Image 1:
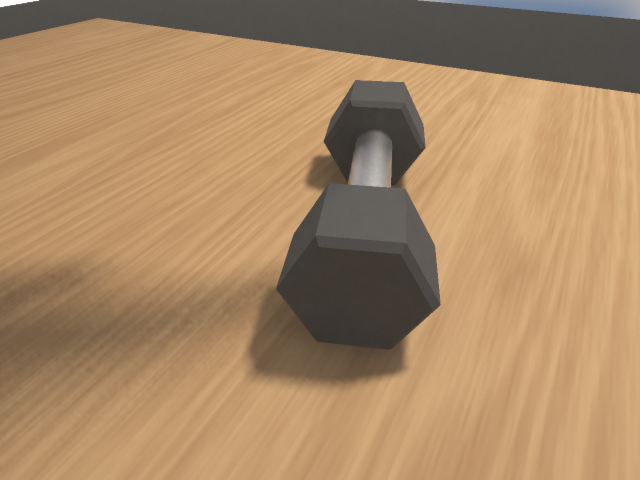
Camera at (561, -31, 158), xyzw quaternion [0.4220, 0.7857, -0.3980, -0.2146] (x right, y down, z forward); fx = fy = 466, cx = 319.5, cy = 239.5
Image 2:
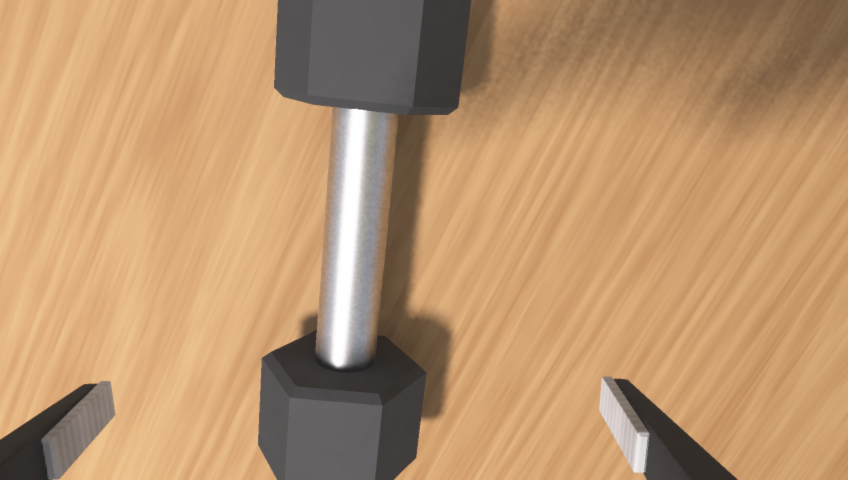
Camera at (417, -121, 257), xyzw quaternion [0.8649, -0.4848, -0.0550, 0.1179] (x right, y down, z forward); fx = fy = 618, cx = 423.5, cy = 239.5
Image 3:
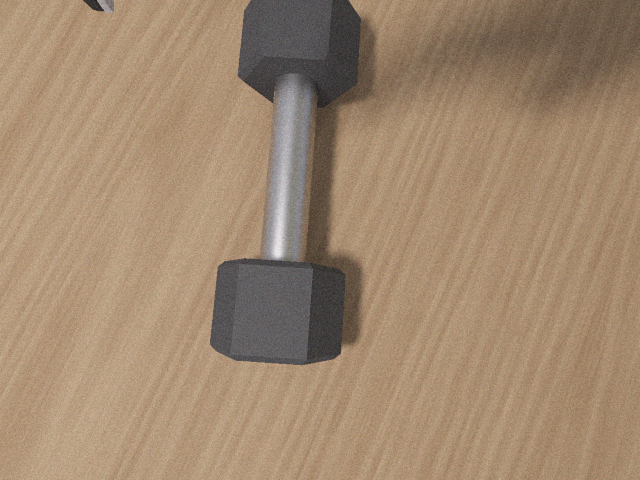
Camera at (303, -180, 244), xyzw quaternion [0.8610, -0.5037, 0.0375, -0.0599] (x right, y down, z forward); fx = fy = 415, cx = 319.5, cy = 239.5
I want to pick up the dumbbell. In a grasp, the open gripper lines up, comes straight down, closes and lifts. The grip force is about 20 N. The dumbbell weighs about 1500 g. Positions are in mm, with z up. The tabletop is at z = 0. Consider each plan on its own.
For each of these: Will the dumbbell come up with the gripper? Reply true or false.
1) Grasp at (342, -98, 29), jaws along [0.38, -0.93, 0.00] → false
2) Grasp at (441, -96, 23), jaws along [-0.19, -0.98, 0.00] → false
